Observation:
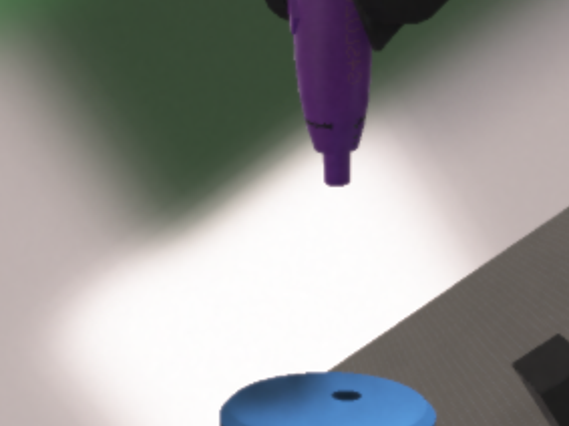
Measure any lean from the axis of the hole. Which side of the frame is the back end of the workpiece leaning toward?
Left

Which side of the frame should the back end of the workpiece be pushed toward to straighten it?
Right

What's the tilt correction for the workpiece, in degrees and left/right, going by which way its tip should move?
3° left

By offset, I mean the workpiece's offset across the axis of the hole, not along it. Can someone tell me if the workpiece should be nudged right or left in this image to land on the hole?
It should be nudged right.

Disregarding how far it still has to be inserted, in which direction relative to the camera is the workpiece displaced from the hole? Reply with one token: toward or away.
away

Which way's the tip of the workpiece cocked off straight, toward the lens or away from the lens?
Away

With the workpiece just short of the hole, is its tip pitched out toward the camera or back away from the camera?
Back away from the camera

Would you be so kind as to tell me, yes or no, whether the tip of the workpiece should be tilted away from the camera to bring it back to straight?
No
